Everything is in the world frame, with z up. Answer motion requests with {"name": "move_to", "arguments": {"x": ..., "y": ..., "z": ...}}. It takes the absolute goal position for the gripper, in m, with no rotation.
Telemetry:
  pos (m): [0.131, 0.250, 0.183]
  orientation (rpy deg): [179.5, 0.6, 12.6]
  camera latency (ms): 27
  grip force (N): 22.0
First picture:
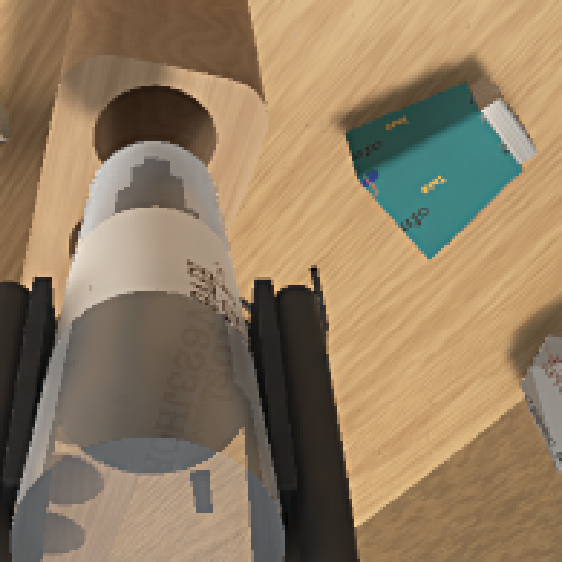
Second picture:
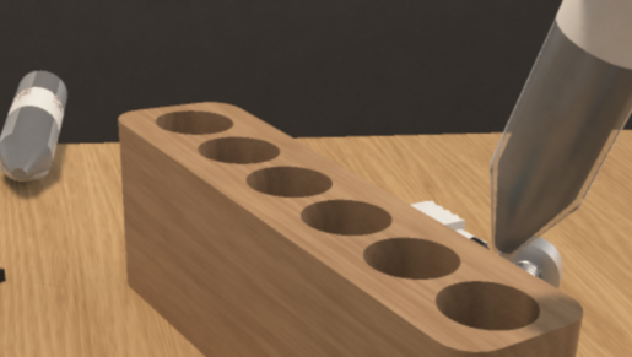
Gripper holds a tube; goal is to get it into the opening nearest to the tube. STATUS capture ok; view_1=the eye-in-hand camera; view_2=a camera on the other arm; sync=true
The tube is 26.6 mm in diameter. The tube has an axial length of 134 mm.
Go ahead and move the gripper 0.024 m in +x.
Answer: {"name": "move_to", "arguments": {"x": 0.155, "y": 0.250, "z": 0.183}}
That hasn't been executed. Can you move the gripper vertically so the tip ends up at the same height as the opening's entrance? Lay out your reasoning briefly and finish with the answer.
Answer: Now at [0.131, 0.250, 0.183]
Move by [0.000, 0.000, -0.018]
x: 0.131 + 0.000 = 0.131
y: 0.250 + 0.000 = 0.250
z: 0.183 - 0.018 = 0.165
Final answer: {"name": "move_to", "arguments": {"x": 0.131, "y": 0.250, "z": 0.165}}
